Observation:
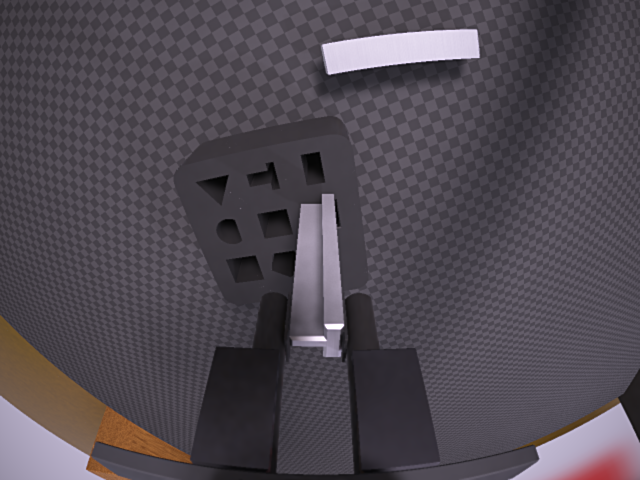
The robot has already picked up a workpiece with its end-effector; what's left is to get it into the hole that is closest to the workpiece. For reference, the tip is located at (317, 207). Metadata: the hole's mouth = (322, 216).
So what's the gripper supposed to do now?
Twist the workpiece 11 deg anticlockwise, as seen from its back end. Move the workpiece 0.0032 m to the right and 0.0095 m away from the viewer. Then slide it straight in.
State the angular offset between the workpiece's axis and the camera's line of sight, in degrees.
29 deg
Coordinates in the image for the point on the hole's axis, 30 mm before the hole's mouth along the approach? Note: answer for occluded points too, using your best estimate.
(324, 242)
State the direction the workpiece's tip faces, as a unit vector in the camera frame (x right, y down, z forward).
[0.00, -0.57, 0.82]
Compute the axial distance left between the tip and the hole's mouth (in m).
0.0042 m
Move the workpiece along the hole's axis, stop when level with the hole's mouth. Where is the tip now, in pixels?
(317, 203)
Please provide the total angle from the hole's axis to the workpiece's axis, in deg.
1 deg
